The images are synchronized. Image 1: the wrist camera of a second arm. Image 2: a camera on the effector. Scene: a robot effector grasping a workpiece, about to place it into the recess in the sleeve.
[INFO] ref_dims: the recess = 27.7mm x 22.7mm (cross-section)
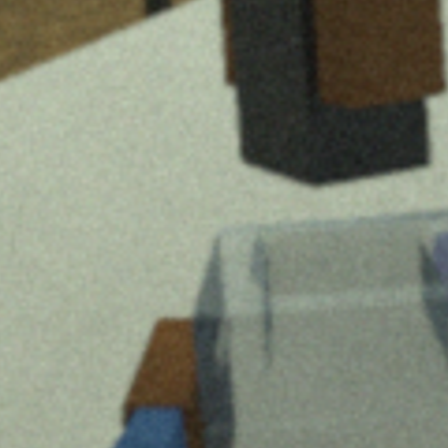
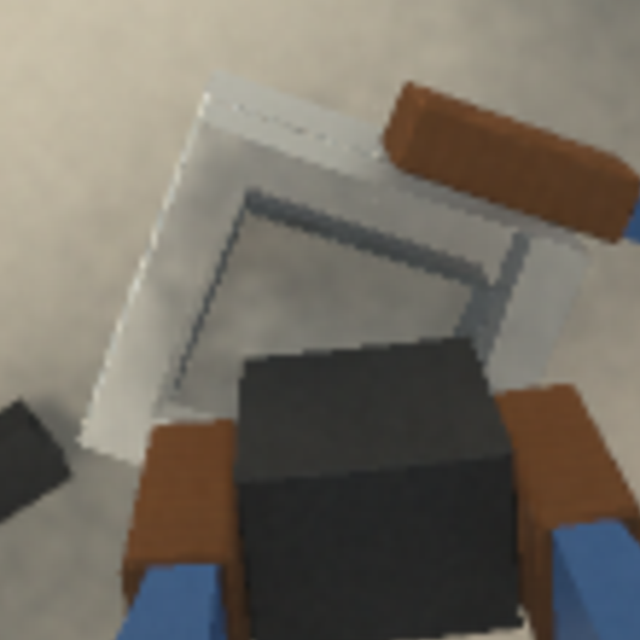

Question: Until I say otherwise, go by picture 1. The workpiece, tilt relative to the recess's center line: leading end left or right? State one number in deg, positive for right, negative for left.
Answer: 0
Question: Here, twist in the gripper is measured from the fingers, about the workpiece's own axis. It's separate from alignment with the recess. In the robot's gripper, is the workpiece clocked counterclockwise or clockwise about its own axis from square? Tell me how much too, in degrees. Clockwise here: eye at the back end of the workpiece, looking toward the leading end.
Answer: 0°
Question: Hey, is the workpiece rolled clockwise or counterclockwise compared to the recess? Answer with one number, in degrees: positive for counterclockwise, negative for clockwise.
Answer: 26
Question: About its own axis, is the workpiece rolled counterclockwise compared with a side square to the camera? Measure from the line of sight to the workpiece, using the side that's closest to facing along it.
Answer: Yes
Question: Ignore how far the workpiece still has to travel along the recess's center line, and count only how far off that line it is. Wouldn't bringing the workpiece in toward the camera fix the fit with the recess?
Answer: No
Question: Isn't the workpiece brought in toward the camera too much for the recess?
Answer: Yes
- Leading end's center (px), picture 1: (331, 166)
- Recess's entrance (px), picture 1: (348, 255)
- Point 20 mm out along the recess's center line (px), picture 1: (338, 112)
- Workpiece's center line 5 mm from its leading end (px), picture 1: (329, 129)
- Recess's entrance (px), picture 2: (333, 357)
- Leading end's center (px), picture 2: (362, 426)
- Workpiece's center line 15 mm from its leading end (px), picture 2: (372, 491)
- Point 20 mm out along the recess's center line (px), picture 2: (341, 430)
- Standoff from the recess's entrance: 13.3 mm
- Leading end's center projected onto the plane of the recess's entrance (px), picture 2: (355, 378)
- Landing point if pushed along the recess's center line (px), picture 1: (338, 263)
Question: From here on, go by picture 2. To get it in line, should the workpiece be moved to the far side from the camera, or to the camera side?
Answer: To the camera side, 2.7 mm.
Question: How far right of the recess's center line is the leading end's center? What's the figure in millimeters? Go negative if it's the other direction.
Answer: 2.0
